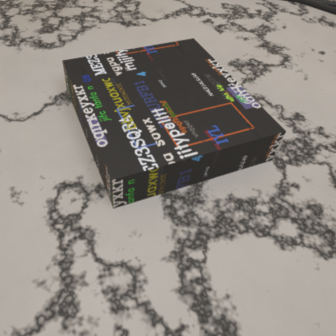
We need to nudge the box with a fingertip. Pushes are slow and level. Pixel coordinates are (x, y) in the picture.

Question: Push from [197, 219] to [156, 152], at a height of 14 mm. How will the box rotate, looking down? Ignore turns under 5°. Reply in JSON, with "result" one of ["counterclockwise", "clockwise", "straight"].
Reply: {"result": "clockwise"}
